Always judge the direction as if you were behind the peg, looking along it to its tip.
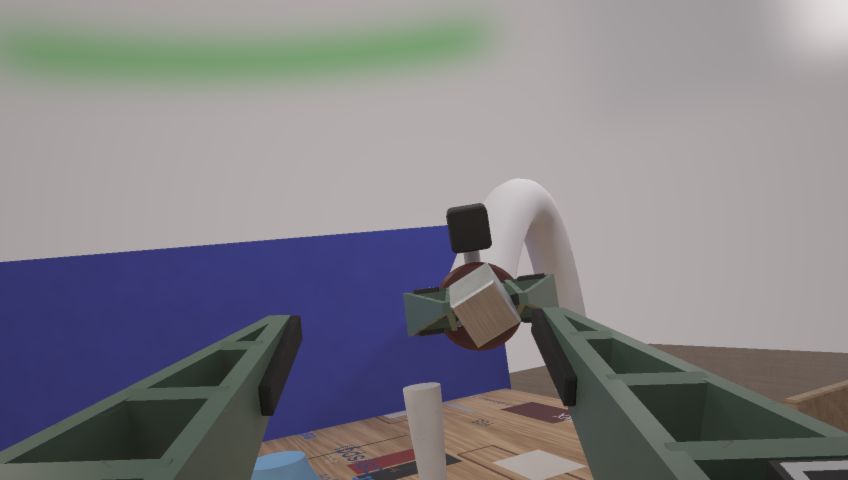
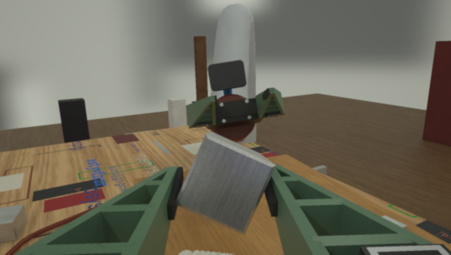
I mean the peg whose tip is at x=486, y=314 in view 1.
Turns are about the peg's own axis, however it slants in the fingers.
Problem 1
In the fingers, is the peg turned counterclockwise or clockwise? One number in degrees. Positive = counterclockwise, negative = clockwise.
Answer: -25.7
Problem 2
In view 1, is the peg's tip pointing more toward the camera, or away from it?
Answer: Toward
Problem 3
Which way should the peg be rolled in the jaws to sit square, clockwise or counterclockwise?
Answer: Counterclockwise
